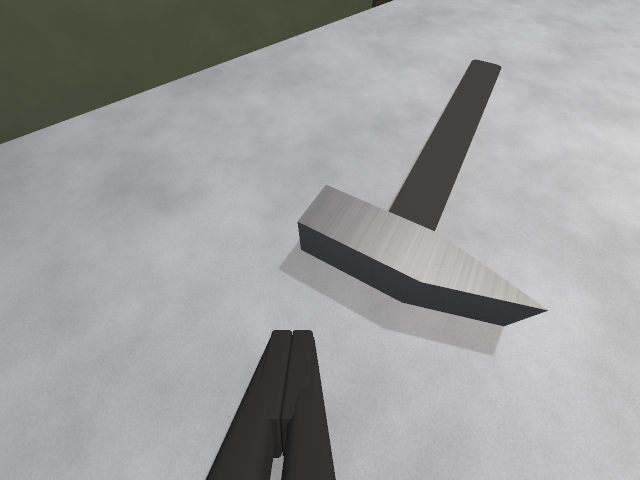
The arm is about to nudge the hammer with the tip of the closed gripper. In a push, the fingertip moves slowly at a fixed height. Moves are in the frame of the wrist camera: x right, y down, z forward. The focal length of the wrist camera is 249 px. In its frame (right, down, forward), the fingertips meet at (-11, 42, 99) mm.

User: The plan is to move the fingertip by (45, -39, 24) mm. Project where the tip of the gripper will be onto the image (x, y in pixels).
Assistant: (388, 246)

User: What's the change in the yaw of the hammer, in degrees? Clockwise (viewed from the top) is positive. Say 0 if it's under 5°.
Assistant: 0

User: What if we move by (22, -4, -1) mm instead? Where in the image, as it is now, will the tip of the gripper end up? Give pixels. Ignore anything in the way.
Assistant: (347, 337)

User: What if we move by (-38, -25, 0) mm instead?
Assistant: (196, 284)

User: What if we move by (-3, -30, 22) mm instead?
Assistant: (291, 265)

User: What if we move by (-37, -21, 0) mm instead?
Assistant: (198, 294)
